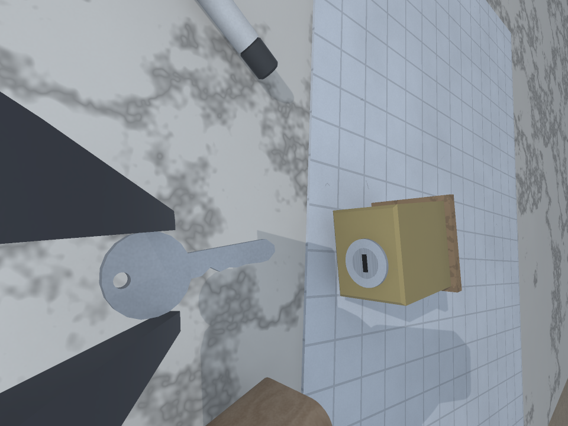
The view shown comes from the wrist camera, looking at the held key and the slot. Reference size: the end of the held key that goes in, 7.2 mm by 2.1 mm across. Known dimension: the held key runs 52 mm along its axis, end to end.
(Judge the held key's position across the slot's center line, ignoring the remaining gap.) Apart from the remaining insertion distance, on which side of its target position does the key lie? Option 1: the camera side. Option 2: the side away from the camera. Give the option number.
1
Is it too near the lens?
Yes
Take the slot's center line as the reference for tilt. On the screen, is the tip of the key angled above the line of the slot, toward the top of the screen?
Yes
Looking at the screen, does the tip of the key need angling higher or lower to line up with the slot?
Lower
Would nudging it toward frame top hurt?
Yes
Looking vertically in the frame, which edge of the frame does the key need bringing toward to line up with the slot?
The bottom edge
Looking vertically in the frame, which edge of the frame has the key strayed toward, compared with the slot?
The top edge
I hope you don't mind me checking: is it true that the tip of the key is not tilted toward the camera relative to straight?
No
